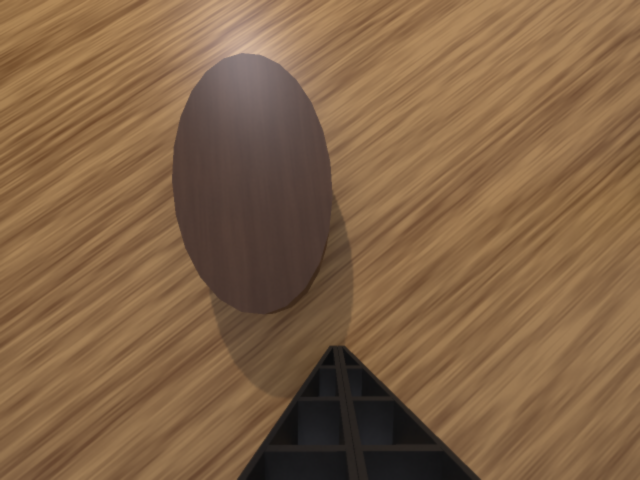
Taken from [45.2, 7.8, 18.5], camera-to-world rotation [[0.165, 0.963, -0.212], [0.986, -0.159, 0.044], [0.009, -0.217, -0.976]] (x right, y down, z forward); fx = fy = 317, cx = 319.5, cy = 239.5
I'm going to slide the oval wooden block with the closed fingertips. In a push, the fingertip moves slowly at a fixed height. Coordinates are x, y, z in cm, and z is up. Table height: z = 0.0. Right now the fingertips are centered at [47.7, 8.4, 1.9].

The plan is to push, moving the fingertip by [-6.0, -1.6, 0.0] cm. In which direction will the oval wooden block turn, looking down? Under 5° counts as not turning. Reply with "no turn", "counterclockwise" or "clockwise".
no turn

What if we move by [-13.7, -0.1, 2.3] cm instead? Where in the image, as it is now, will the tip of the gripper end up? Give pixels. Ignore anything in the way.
[292, 89]

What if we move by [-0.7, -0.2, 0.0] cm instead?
[330, 345]

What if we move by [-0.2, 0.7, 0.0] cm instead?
[350, 353]
